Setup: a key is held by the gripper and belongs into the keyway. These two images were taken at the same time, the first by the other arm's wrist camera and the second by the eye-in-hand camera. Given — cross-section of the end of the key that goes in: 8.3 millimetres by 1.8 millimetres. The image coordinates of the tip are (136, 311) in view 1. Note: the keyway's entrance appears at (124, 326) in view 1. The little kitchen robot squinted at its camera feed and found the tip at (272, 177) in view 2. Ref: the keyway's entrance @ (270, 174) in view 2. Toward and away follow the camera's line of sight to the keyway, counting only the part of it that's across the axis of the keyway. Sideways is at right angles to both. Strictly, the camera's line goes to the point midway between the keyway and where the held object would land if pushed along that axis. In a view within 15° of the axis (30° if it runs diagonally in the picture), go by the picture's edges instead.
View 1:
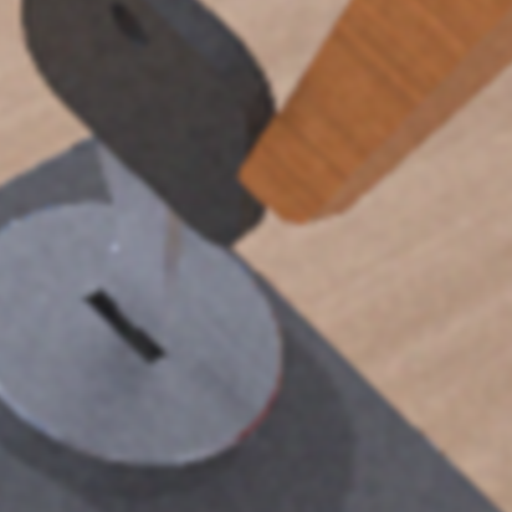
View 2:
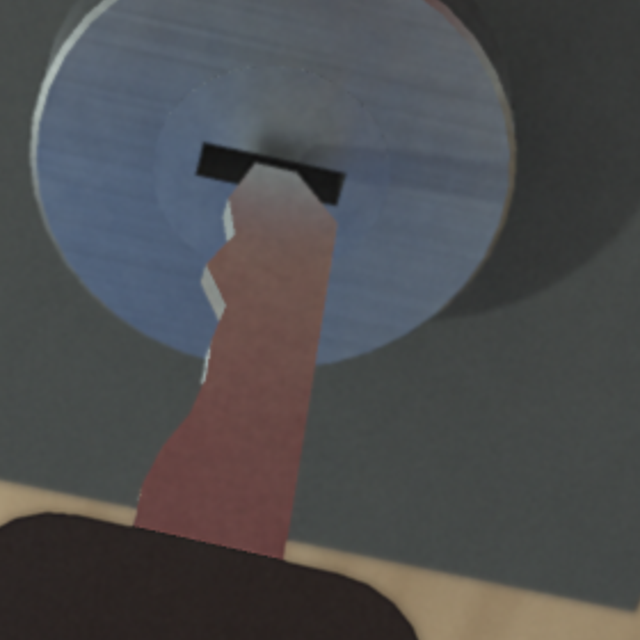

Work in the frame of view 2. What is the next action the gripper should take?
Swing the key's tail end 4.2° right and 19.5° towards the camera, pivoting on its tip. Move the key 0.7 mm away from the camera. Then push it straight in.
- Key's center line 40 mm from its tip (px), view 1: (142, 62)
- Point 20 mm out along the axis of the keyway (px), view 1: (193, 175)
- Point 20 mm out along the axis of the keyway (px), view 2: (254, 363)
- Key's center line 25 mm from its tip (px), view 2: (208, 533)
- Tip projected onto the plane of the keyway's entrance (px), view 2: (274, 163)
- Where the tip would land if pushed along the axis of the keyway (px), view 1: (131, 323)
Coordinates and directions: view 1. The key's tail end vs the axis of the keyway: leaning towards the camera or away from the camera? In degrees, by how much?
Towards, 17.2°
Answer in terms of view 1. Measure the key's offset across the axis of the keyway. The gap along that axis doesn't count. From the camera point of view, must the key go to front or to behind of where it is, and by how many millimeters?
To front, 0.6 mm
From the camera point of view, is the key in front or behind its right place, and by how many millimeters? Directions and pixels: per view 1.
Behind, 0.6 mm
